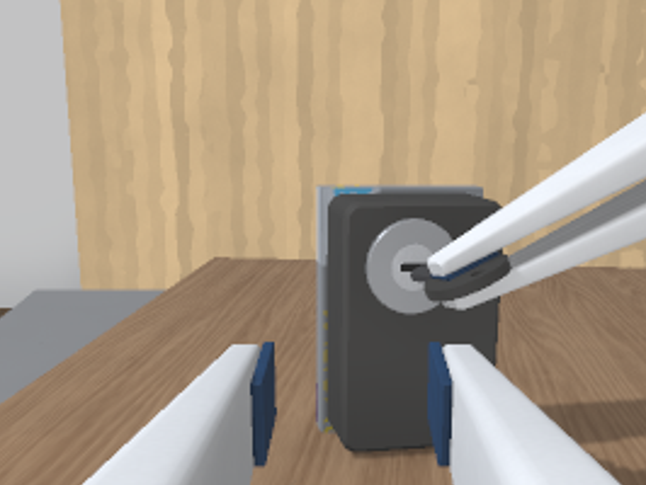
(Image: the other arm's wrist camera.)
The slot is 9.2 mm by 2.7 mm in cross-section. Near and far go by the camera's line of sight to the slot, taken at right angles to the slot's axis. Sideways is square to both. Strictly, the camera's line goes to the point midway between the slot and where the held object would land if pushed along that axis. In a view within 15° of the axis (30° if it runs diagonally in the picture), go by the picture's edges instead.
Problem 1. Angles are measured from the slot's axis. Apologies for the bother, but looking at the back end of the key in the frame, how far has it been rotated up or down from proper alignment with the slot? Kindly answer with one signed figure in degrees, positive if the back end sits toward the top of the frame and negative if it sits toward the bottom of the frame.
+9°
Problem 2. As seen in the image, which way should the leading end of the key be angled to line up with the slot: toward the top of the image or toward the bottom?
top
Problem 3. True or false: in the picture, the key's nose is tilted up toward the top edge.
False
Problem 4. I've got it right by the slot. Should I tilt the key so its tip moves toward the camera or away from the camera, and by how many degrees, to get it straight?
Tip away from the camera, 3°
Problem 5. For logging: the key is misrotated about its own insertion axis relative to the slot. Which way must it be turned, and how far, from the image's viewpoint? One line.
clockwise 23 degrees
